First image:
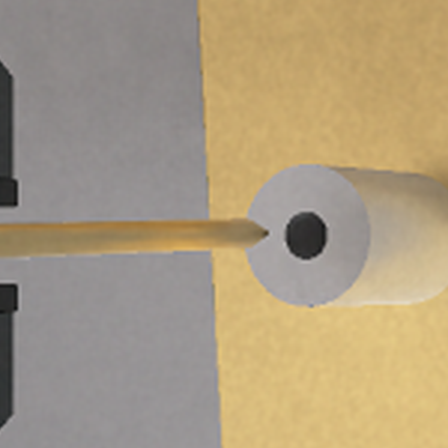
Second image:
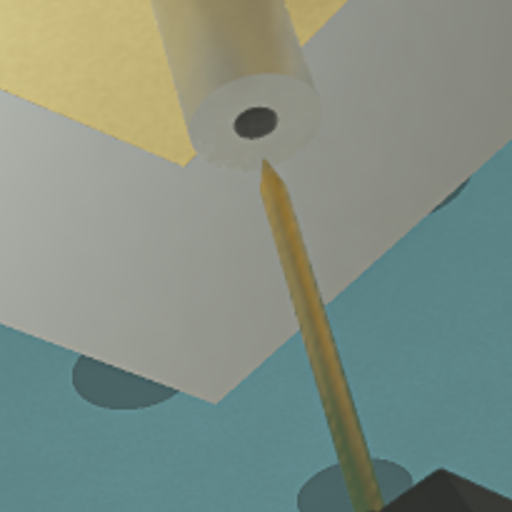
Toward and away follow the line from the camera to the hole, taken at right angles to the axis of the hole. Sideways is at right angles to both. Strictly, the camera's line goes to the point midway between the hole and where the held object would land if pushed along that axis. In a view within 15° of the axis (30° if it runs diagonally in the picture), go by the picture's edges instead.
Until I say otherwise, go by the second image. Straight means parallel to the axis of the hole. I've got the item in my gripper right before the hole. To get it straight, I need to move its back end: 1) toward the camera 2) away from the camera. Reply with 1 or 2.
1
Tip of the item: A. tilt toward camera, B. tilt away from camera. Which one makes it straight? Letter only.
B
